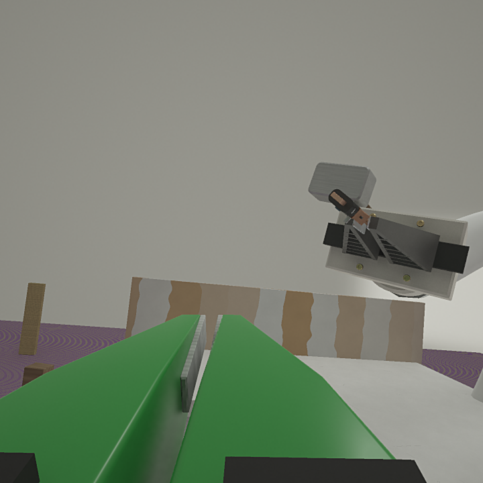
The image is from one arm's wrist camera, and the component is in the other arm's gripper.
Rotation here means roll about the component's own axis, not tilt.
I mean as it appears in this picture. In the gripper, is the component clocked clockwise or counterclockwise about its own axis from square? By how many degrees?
Clockwise, 30°

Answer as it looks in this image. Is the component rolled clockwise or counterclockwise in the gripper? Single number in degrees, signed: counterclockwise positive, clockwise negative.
-30

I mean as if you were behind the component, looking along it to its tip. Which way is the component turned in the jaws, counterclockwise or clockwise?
Counterclockwise
